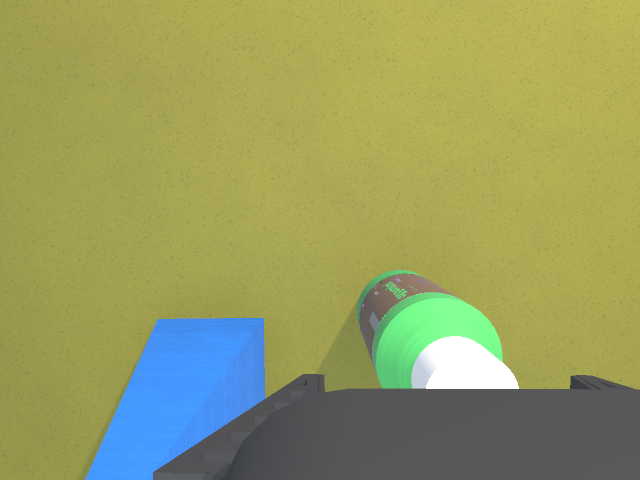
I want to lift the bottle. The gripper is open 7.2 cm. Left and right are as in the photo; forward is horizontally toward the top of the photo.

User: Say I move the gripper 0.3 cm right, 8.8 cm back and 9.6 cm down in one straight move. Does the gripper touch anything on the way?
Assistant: No.
